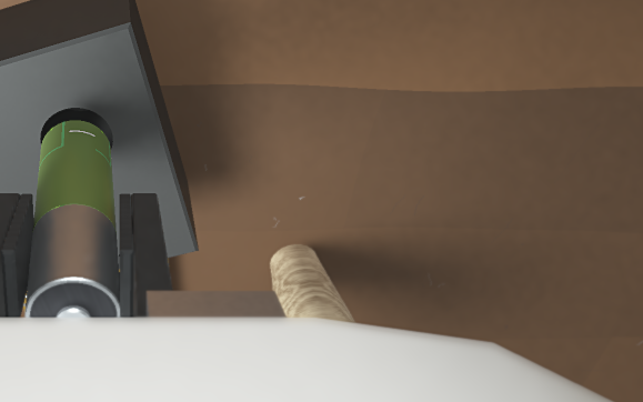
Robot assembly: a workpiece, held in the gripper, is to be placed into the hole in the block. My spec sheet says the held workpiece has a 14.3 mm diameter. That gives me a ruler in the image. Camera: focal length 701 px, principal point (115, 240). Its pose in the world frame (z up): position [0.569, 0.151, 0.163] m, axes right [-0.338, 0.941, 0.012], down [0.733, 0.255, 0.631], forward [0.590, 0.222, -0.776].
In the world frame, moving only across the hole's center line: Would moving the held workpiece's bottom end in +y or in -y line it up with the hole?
+y
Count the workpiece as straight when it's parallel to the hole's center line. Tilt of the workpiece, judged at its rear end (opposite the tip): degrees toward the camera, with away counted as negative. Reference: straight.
3°
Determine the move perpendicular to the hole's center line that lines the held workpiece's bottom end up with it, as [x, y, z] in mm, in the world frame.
[2.5, 0.7, 0.0]
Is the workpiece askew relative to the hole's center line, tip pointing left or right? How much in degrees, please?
left, 1°
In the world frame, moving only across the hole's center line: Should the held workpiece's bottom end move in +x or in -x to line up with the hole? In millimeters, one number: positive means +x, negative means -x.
+2.5
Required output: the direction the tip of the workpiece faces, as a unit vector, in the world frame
[0.05, -0.01, -1.00]
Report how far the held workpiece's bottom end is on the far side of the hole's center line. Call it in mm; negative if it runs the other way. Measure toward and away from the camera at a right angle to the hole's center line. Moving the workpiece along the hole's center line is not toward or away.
-2.6
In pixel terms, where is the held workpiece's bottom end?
(75, 151)
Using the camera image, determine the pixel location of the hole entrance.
(76, 140)
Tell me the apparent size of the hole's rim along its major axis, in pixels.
73 px
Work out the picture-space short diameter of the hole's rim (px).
62 px
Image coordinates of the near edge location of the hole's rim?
(78, 107)
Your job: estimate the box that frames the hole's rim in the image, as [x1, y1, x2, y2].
[40, 107, 112, 170]
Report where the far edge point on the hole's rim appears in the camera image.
(74, 170)
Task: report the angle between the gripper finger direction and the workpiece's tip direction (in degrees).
13°
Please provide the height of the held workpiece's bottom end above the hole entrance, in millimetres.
8.7 mm
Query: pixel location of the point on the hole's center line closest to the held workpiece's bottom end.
(75, 161)
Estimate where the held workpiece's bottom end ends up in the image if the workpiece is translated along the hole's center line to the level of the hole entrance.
(77, 129)
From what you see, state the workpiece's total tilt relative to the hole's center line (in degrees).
3°
